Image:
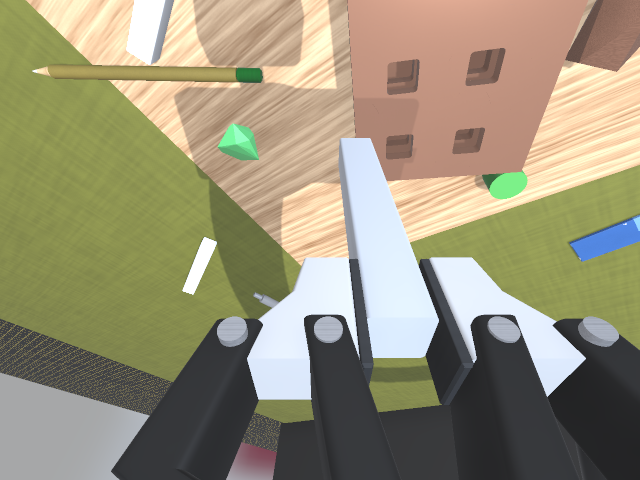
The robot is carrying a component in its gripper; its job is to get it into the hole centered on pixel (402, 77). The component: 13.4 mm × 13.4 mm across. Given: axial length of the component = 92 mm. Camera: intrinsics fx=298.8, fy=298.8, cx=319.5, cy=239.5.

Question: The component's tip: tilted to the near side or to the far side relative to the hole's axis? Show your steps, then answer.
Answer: If it were straight, the component would be seen about 30° from end-on
It's seen about 23° from end-on
Its tail end leans 30 - 23 = 7° to the near side, so its tip points to the far side
So: far side
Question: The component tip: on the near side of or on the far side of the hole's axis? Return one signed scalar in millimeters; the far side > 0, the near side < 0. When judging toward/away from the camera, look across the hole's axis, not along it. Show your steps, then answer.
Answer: Tip at (354, 153), hole at (402, 77)
Gap along the axis ≈ 39.6 mm
Pushed straight in, it lands at (354, 114)
Its miss has a component of 24.3 px to the far side
Scale that way ≈ 2.02 px/mm
Offset = 24.3 / 2.02 = 12.0 mm
So: 12.0
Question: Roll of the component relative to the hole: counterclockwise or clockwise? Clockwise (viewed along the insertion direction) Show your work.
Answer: Across its tip, its midline runs from (338, 153) to (369, 153)
Matched to the hole, that would run from (338, 155) to (369, 151)
So it's rolled about 8° clockwise
So: clockwise
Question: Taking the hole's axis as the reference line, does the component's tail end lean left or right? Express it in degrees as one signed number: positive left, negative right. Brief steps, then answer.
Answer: Tip at (354, 153)
50 mm back along its center line: (369, 217)
If it were straight, that would be at (353, 234)
The difference has a component of 18.6 px right
At about 3.22 px/mm, that's 18.6 / 3.22 = 5.8 mm
Its tail end leans asin(5.8 / 50) = 7° that way, so its tip points left
So: -7
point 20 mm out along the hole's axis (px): (407, 93)
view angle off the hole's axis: 20°
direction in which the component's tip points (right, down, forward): [0.00, -0.62, 0.79]
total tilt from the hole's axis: 9°
